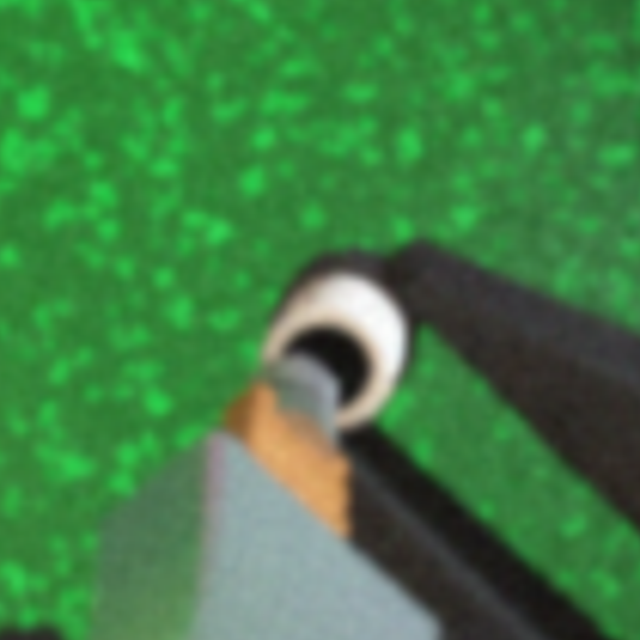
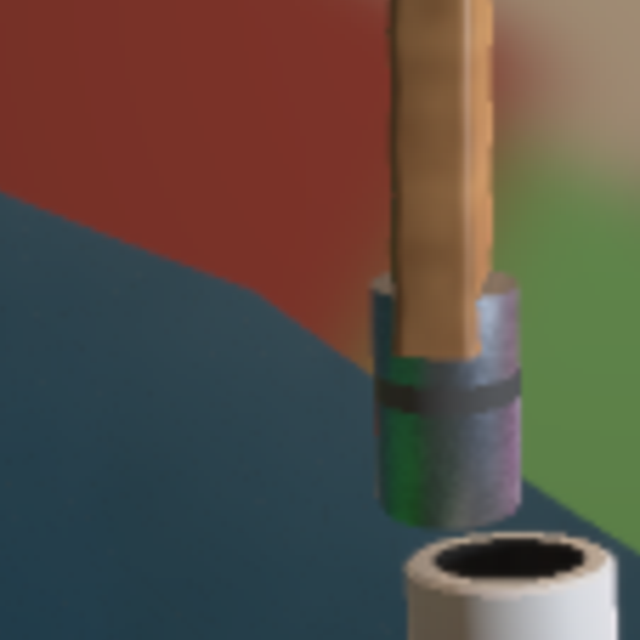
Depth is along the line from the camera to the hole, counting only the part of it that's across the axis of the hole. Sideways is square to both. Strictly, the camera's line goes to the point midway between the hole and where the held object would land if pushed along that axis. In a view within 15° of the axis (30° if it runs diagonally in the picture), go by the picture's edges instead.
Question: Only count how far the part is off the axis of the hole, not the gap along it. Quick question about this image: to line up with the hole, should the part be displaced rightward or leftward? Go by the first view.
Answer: It should be displaced rightward.

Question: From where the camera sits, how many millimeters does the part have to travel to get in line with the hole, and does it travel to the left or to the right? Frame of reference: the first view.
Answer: 1.9 mm, to the right

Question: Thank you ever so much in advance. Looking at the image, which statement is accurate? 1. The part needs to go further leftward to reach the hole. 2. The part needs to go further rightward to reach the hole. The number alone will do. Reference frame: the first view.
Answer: 2

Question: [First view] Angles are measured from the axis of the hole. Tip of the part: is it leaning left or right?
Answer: Left.

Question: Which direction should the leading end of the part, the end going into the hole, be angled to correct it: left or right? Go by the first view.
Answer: right

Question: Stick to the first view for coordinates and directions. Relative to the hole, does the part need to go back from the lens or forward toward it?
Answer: Forward toward the lens, 3.2 mm.

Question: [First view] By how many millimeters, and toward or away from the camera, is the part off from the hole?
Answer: 3.2 mm away from the camera.

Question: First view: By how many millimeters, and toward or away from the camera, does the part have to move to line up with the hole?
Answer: 3.2 mm toward the camera.
